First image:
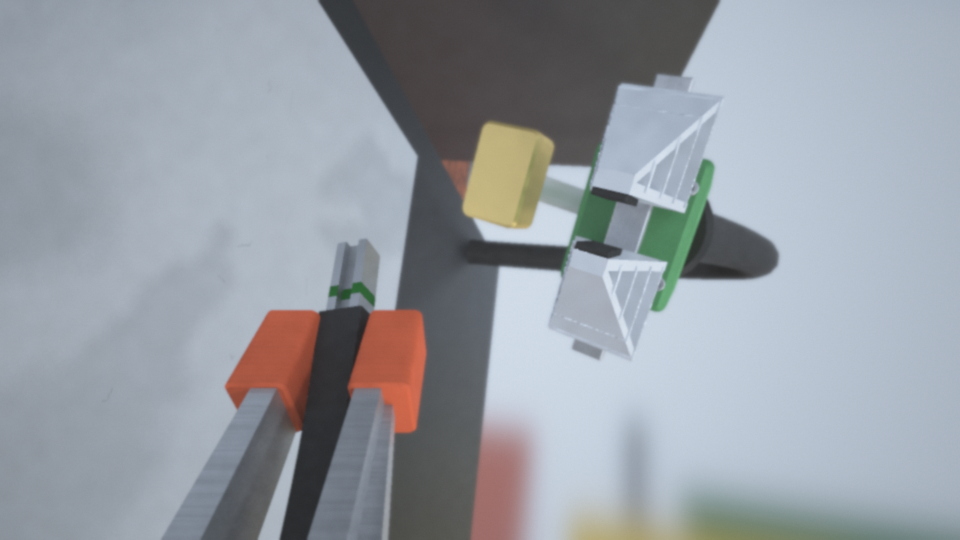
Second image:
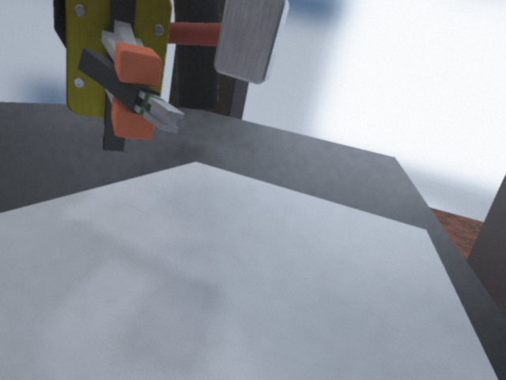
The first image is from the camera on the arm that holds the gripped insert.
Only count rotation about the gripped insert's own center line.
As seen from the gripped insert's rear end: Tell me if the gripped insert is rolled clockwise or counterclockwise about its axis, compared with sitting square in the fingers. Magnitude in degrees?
counterclockwise, 13 deg

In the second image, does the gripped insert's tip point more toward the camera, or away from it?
toward

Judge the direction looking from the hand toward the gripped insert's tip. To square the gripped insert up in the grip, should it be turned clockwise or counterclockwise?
clockwise

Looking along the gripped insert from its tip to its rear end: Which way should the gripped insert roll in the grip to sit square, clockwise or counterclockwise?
counterclockwise

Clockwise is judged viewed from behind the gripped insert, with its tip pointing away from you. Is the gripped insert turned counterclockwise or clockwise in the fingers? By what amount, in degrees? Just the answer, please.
counterclockwise, 13 deg
